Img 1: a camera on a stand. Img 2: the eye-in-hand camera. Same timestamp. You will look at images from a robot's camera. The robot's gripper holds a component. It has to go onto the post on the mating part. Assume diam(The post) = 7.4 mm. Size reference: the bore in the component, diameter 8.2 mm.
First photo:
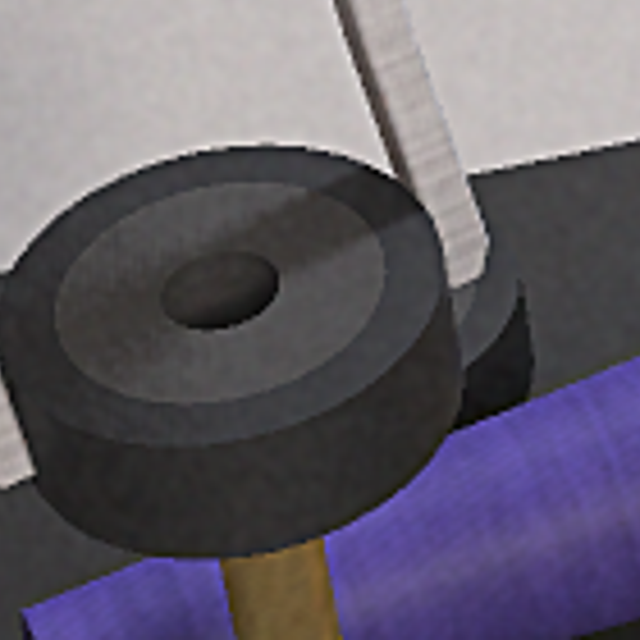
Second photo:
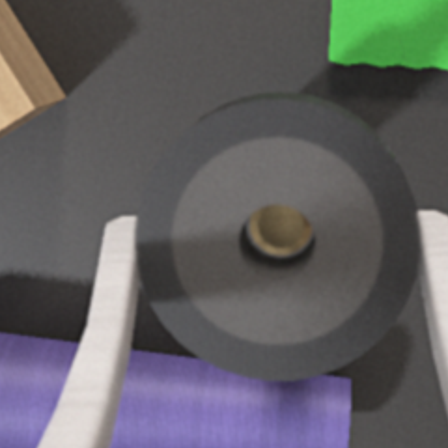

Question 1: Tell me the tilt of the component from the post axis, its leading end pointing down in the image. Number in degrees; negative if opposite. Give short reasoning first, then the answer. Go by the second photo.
Leading end at [280, 223]
10 mm back along its center line: [277, 240]
If it were straight, that would be at [277, 240]
The difference has a component of 0.2 px down in the image
At about 9.18 px/mm, that's 0.2 / 9.18 = 0.0 mm
Its rear end leans asin(0.0 / 10) = 0° that way
Final answer: 0
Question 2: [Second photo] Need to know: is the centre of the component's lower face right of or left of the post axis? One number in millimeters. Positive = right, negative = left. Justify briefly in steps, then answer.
Leading end at [280, 223], post at [280, 225]
Gap along the axis ≈ 0.2 mm
Pushed straight on, it lands at [280, 222]
Its miss has a component of 0.1 px right
Scale that way ≈ 8.61 px/mm
Offset = 0.1 / 8.61 = 0.0 mm
Final answer: 0.0
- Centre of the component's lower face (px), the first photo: [244, 410]
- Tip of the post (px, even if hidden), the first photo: [243, 409]
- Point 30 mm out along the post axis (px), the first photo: [173, 64]
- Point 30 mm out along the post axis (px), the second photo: [268, 289]
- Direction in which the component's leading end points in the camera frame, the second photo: [0.03, -0.12, 0.99]
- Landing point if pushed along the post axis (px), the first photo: [244, 412]
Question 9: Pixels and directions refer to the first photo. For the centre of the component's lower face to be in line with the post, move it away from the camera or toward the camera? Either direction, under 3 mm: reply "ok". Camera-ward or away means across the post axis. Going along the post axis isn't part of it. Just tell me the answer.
ok
